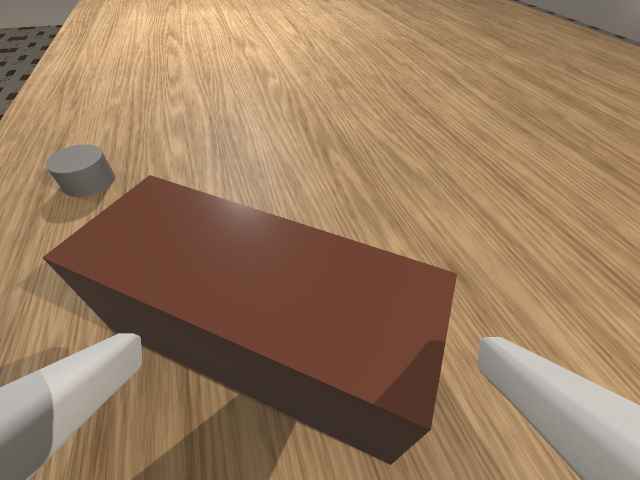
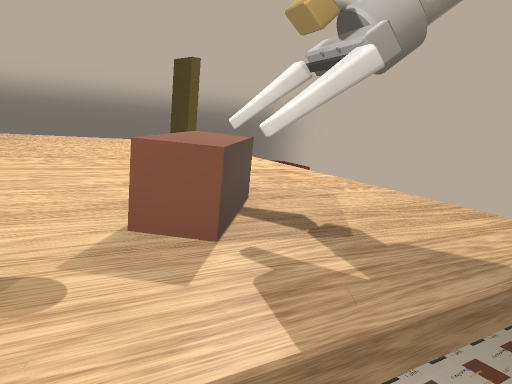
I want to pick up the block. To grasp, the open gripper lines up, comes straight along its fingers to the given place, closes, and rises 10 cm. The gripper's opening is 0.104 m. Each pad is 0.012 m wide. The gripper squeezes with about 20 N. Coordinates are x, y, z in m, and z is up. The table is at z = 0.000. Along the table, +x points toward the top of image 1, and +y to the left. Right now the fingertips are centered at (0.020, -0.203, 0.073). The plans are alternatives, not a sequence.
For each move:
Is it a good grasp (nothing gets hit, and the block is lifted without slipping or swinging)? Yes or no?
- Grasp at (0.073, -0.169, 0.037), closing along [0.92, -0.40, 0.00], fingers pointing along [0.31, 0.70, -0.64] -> Yes
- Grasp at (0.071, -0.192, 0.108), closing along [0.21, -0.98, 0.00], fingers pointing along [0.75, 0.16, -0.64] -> No
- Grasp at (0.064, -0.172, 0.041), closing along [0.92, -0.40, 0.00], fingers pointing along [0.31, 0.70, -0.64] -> Yes
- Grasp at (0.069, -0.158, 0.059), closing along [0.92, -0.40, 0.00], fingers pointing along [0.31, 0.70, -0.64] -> Yes
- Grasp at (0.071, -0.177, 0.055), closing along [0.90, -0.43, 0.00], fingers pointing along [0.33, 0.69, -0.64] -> Yes
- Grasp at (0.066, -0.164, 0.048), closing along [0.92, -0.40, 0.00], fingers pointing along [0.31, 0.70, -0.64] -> Yes
